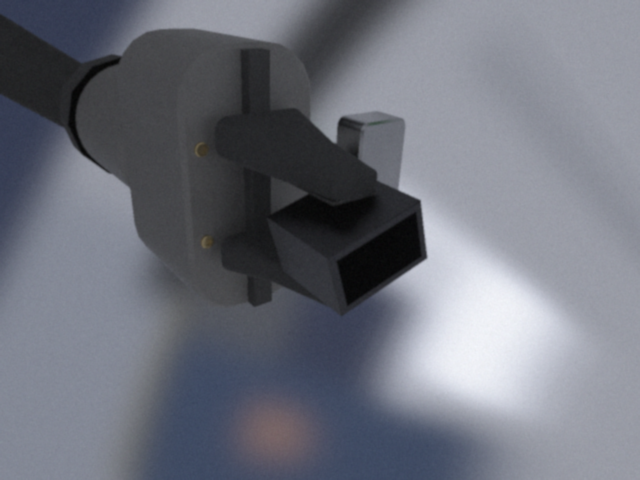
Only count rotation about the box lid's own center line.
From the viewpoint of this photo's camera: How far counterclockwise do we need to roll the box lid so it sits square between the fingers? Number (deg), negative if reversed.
-16.8
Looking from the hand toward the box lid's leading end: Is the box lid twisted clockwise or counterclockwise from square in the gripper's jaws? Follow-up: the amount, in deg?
16.8° clockwise
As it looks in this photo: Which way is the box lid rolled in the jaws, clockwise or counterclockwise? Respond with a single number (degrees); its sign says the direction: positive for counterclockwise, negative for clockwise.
16.8
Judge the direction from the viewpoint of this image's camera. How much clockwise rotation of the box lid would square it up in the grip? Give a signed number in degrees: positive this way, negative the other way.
16.8
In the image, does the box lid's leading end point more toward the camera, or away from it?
toward
